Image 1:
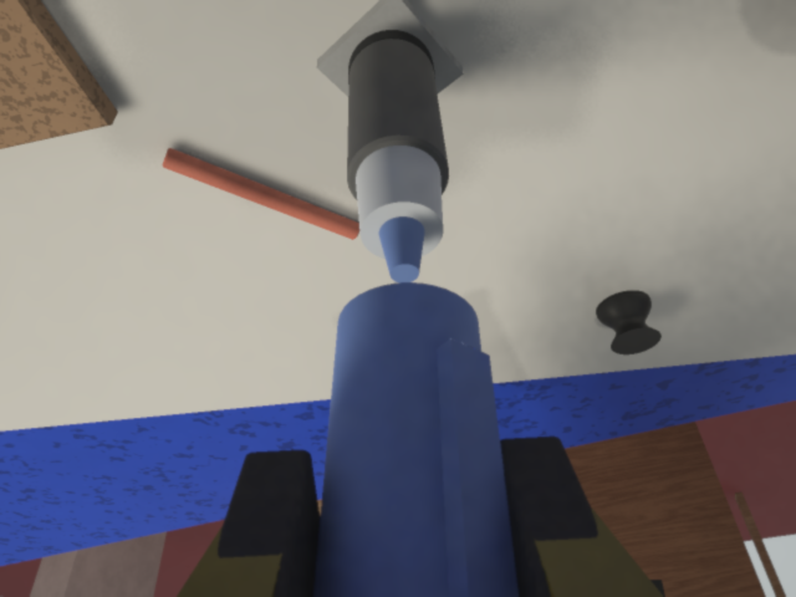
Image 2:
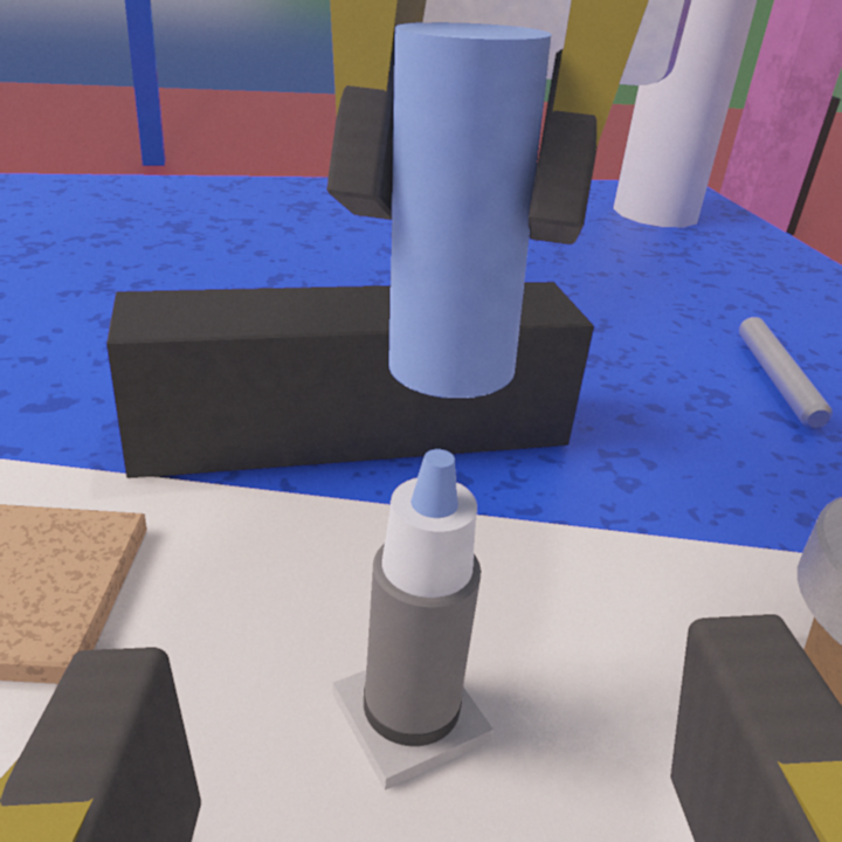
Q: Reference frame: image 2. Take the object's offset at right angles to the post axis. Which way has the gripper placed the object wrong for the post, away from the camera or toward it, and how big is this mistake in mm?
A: Away from the camera, 5.0 mm.
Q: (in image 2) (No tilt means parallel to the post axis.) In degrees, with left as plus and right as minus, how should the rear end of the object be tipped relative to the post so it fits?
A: -3°
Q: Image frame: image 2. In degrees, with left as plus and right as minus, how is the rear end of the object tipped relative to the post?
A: +3°
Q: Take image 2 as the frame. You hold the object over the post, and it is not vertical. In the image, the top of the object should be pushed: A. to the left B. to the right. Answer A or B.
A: B
